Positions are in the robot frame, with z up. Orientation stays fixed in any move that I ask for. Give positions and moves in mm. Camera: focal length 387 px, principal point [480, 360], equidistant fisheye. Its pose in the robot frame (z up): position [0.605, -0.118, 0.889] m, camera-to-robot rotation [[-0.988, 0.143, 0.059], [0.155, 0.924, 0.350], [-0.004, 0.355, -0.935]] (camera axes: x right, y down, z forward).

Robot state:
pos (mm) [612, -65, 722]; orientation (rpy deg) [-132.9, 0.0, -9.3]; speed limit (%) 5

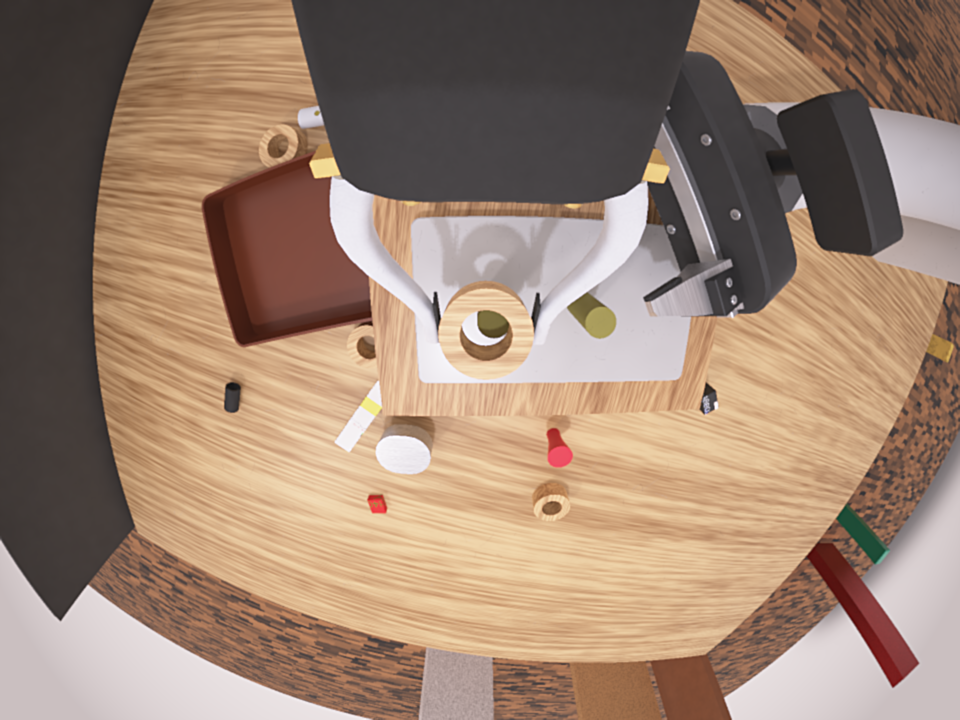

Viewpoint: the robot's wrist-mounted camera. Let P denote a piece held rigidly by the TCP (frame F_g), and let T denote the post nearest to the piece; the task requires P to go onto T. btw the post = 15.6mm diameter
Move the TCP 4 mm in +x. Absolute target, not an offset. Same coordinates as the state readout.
[616, -65, 722]
